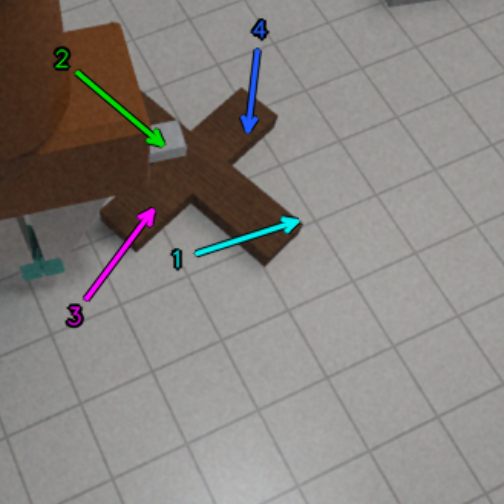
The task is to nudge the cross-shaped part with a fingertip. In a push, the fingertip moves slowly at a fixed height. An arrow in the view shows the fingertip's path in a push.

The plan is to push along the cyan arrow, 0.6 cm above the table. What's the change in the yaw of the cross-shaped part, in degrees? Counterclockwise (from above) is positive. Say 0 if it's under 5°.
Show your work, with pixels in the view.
The push goes from (197, 253) to (296, 221).
In the view, it goes mostly right.
The center of mass is at (190, 167).
The push's line passes below the center of mass.
Pushing right, below the center of mass, turns it counterclockwise.
Answer: 27
